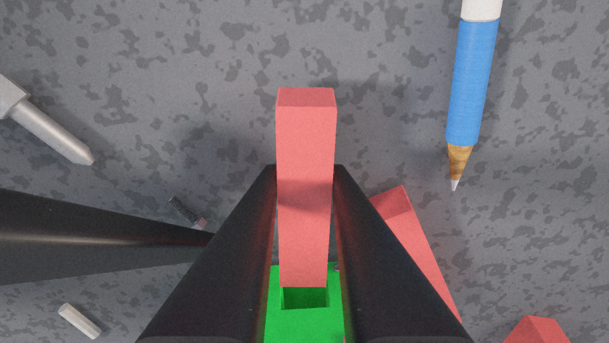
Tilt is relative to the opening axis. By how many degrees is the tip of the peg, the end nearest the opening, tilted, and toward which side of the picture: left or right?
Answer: 3° to the left

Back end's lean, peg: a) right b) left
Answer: a

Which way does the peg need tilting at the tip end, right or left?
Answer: Right
